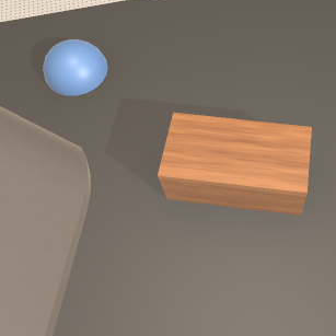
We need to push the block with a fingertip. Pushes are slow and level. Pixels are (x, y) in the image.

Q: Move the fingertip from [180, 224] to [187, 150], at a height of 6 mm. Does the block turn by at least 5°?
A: Yes.
